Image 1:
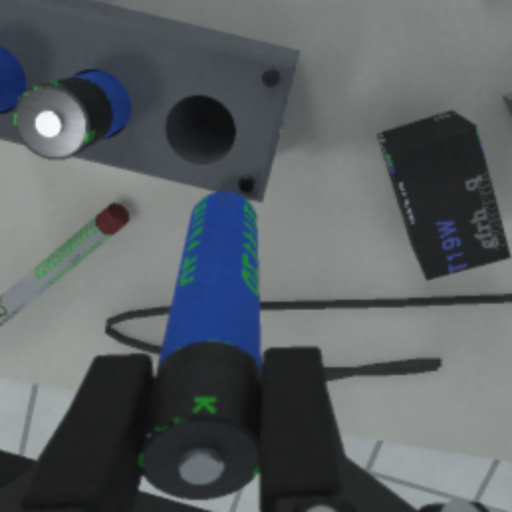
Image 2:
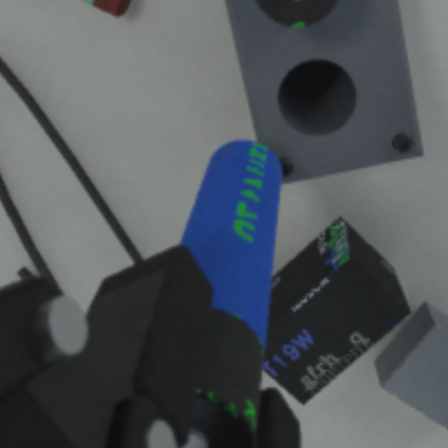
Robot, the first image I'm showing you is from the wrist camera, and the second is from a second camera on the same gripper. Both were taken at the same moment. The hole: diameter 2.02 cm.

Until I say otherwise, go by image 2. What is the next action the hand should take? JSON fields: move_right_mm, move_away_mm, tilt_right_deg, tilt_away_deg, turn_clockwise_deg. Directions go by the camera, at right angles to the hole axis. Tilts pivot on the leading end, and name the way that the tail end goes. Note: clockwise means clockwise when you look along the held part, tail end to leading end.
{"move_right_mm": 18.6, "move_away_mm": -16.2, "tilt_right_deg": 4, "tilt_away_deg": -10, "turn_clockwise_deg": 0}
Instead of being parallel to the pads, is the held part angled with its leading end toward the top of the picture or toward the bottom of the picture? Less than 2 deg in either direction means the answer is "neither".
Up
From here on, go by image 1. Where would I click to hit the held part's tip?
(224, 220)
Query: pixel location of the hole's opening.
(200, 130)
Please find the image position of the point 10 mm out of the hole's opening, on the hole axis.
(191, 139)
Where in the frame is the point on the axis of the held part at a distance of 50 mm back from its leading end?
(209, 373)
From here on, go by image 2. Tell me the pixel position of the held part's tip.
(245, 172)
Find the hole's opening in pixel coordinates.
(317, 98)
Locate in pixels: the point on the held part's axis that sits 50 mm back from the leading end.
(206, 343)
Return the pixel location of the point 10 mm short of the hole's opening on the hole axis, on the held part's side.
(320, 108)
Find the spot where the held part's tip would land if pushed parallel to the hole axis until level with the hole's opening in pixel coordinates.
(246, 161)
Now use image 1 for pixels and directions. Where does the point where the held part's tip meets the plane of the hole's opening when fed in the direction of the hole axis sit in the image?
(228, 208)
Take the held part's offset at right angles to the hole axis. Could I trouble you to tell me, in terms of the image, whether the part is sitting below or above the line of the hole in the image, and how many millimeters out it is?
Below, 23.6 mm
